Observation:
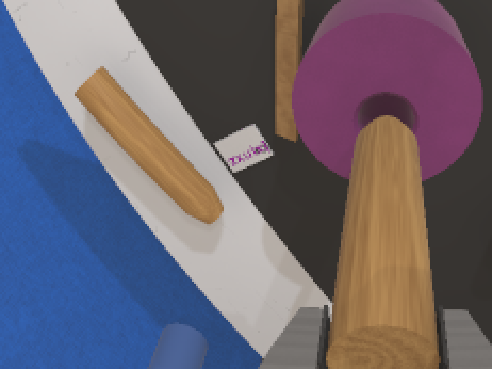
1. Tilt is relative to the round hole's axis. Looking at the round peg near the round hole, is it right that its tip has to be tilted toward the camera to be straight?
Yes

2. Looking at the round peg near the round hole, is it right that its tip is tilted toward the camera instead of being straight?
No

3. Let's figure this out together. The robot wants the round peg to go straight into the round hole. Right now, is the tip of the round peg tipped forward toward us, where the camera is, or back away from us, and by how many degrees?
Back away from us, 3 degrees.
